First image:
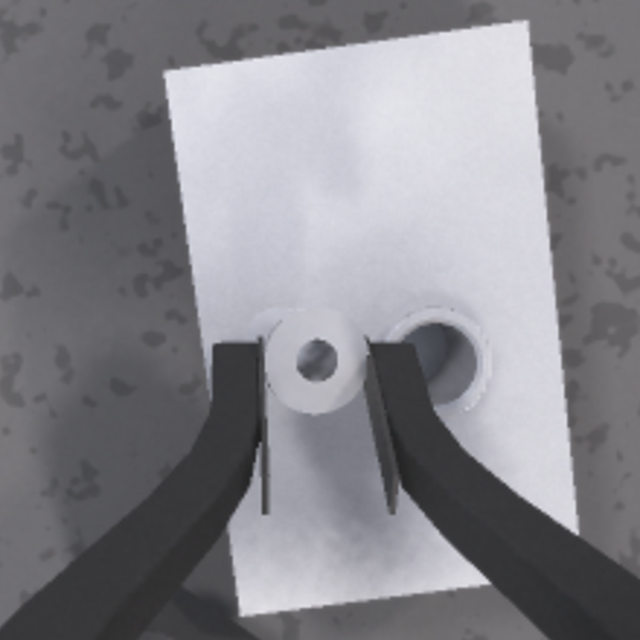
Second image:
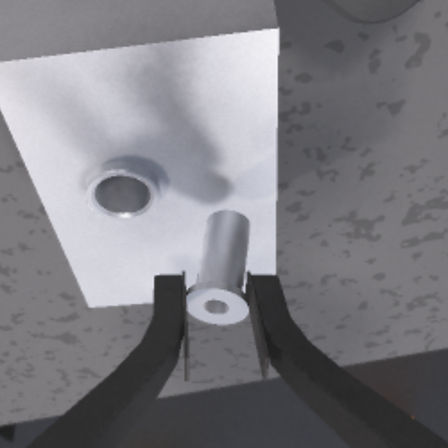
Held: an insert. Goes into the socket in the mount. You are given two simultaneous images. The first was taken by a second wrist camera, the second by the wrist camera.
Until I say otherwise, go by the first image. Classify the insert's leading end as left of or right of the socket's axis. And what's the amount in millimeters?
Left, 26.4 mm
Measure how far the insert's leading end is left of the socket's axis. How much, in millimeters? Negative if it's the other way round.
26.4
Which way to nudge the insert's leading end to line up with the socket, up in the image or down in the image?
Down
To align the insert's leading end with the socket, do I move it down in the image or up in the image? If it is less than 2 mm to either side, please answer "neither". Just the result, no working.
Down
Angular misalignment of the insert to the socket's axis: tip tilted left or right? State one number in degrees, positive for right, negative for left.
-10
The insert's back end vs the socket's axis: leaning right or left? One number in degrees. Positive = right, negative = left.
10
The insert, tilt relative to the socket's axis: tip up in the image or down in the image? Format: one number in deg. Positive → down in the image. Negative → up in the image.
0
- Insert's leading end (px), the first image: (278, 341)
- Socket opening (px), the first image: (436, 365)
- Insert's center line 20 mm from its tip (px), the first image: (309, 356)
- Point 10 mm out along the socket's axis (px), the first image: (448, 373)
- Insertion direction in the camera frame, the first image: [0.00, -0.12, 0.99]
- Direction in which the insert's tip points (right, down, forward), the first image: [-0.17, -0.12, 0.98]
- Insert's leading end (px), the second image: (228, 224)
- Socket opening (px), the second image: (122, 197)
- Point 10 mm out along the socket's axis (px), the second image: (120, 229)
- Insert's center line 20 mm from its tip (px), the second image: (218, 290)
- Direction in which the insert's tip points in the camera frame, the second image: [0.17, -0.81, 0.56]
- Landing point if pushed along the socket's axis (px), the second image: (227, 209)
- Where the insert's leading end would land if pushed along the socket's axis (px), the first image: (277, 337)
